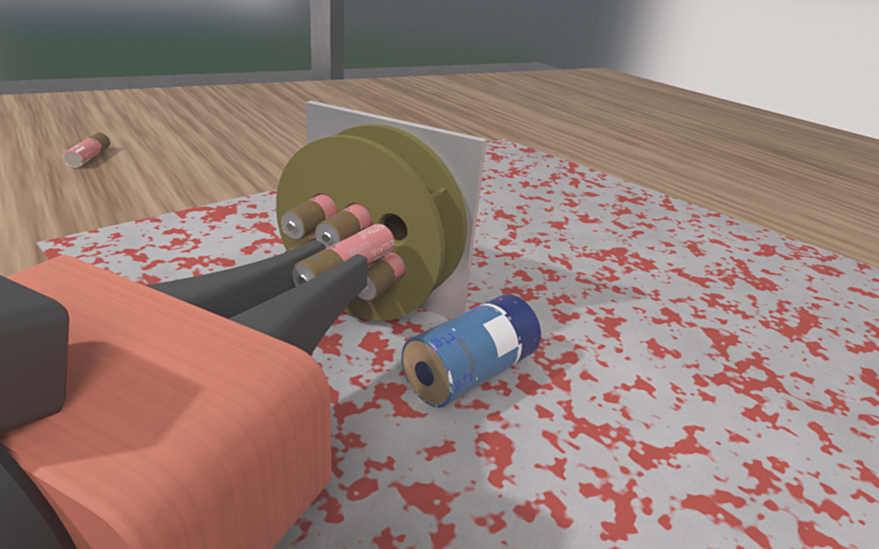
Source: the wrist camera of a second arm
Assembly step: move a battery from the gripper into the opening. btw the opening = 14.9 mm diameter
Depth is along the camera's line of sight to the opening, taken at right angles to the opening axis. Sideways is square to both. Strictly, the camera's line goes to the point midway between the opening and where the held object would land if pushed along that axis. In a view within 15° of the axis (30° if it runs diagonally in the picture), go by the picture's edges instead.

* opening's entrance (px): (392, 229)
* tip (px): (382, 238)
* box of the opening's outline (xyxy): [379, 214, 406, 244]
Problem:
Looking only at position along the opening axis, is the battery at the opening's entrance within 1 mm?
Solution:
no
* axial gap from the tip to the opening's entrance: 10 mm
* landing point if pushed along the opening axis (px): (392, 231)
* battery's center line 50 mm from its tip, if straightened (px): (315, 284)
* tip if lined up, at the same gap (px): (382, 236)
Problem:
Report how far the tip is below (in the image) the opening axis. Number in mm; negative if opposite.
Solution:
1
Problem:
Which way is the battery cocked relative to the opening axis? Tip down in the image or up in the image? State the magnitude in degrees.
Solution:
down, 5°
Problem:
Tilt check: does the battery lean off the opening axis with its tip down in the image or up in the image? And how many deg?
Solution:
down, 5°
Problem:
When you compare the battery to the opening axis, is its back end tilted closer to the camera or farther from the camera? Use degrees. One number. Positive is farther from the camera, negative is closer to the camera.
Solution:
5
